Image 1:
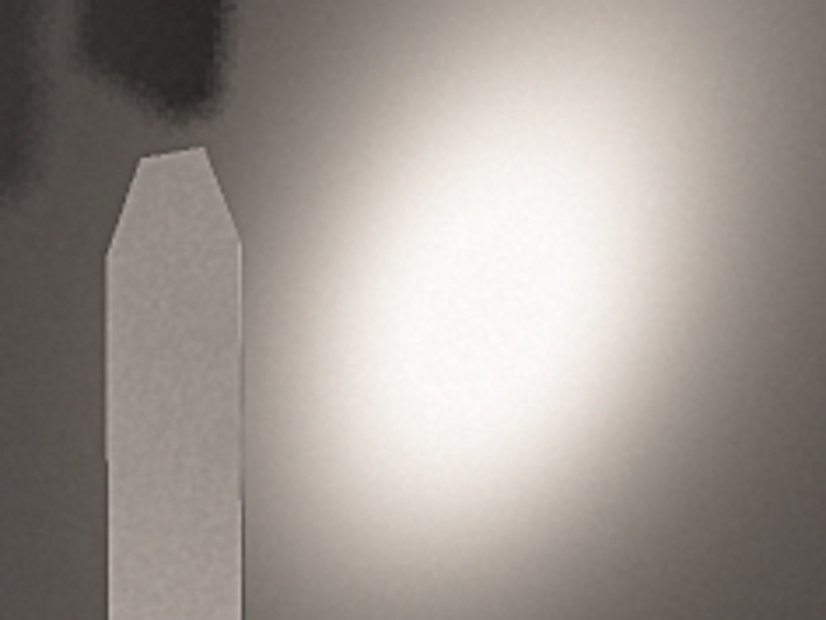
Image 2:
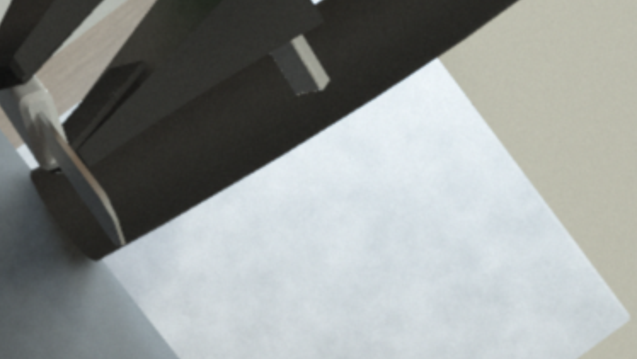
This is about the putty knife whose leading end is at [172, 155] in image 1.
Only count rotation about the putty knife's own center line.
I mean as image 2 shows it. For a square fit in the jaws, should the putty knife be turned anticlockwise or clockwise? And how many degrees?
15° anticlockwise

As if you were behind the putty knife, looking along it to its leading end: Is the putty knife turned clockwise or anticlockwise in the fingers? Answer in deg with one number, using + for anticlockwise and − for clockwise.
15

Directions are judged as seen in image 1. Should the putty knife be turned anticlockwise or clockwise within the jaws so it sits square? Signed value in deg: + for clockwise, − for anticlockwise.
15

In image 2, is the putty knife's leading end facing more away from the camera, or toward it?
toward
